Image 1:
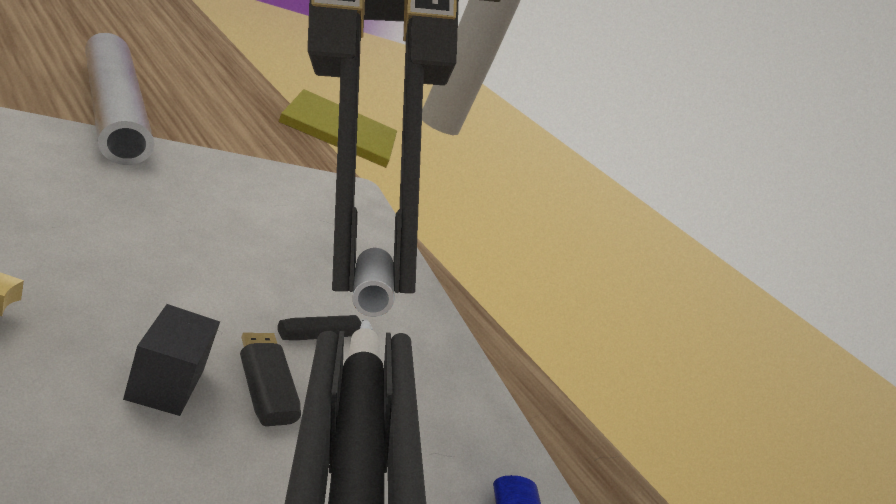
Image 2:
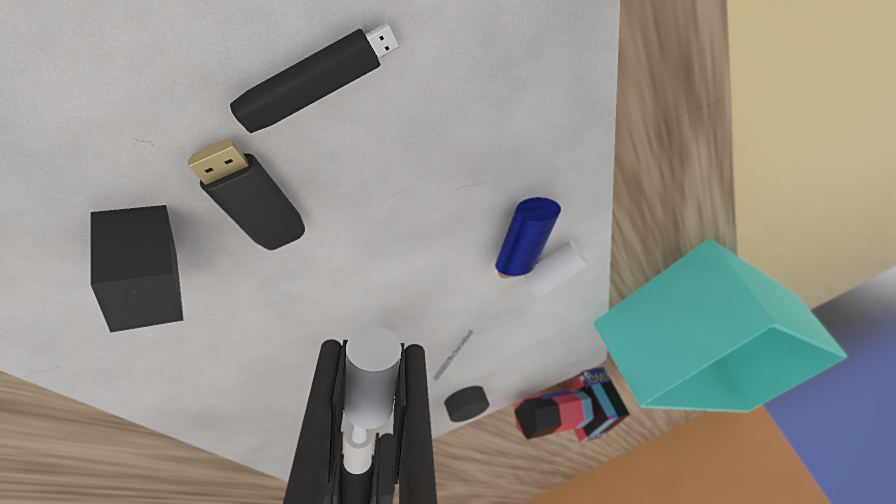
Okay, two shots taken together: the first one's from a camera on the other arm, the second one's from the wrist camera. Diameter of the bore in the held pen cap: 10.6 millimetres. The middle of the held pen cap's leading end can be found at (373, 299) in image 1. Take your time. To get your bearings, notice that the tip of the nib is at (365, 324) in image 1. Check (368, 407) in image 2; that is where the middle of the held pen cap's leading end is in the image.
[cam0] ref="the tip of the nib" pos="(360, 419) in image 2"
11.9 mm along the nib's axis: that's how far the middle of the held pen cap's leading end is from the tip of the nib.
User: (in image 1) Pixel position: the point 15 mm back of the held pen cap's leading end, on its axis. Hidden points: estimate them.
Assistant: (374, 280)

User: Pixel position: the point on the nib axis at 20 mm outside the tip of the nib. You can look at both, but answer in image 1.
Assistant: (367, 297)

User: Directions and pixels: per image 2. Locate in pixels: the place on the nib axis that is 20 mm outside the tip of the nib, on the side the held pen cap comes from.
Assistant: (362, 381)

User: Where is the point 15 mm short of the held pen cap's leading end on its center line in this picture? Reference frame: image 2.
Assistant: (371, 378)

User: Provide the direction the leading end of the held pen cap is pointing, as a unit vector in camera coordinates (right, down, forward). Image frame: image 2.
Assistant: [-0.15, 0.73, 0.67]

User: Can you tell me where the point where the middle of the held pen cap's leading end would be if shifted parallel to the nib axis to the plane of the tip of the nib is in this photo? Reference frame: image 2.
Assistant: (366, 428)

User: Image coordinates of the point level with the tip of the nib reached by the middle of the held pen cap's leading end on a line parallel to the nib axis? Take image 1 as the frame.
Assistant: (372, 315)

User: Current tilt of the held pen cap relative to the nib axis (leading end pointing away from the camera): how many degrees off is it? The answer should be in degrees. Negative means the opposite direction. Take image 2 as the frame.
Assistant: 1

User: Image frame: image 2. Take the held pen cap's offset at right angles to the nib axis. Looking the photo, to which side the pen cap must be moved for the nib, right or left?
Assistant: Left

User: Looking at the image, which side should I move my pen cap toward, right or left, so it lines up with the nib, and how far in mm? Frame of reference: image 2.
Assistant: Left, 2 mm

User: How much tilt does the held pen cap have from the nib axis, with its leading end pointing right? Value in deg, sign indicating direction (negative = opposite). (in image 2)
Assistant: 0

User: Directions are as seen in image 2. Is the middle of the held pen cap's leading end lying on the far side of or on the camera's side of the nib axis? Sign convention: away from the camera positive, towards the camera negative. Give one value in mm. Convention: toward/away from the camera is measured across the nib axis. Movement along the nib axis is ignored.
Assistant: -3

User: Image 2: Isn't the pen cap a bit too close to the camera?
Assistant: Yes

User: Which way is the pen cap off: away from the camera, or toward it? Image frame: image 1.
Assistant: toward
